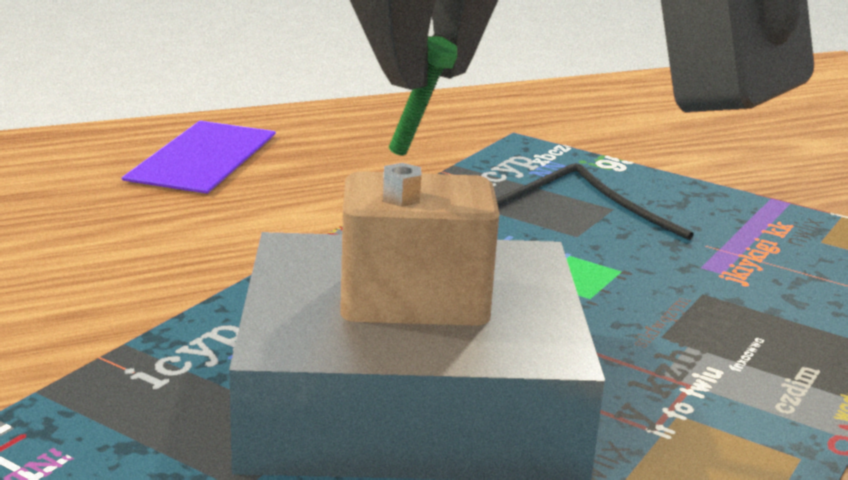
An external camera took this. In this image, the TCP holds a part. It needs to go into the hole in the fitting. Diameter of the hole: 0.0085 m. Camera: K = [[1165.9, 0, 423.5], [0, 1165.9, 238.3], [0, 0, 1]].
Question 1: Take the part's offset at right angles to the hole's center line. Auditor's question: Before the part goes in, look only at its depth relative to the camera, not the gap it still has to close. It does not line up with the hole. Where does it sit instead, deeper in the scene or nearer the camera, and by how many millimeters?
Nearer the camera, 3 mm
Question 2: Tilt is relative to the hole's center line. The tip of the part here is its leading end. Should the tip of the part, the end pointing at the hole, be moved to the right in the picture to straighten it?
Yes
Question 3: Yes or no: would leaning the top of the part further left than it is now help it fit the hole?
yes
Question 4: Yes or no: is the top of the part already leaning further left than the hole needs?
no
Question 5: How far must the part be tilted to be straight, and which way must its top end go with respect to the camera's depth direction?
11 degrees, top end away from the camera
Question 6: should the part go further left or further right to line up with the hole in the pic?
further right
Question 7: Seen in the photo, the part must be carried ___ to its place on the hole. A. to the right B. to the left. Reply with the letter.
A
